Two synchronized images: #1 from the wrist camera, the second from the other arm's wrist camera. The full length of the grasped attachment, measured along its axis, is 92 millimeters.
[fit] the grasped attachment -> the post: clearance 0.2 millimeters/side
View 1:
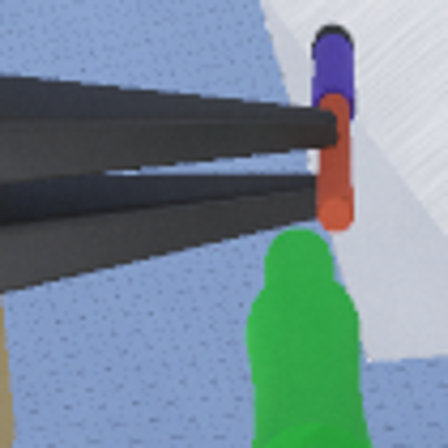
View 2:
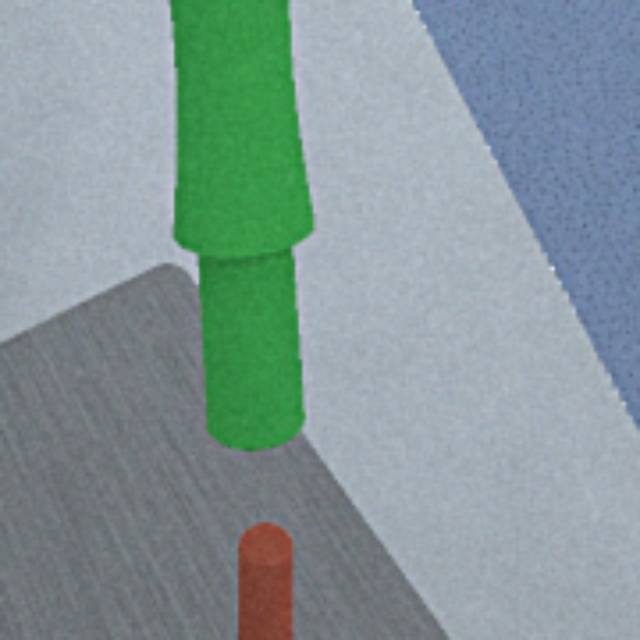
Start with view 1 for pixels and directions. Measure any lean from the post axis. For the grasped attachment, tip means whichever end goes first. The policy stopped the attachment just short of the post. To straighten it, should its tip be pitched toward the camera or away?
Its tip should be pitched toward the camera.
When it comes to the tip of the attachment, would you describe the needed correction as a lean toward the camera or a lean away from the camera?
Toward
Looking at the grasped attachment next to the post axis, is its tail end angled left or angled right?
right
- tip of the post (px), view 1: (335, 215)
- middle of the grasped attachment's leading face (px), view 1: (298, 265)
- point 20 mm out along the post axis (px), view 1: (336, 286)
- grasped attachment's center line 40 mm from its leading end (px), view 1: (309, 422)
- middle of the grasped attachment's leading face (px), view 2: (256, 423)
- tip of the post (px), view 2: (266, 539)
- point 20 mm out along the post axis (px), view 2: (267, 350)
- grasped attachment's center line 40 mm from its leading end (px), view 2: (232, 40)
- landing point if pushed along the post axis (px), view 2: (255, 579)
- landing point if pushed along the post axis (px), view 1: (300, 211)
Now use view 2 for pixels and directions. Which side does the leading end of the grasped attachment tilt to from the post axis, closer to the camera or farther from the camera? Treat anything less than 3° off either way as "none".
closer
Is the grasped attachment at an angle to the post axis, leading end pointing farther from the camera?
no
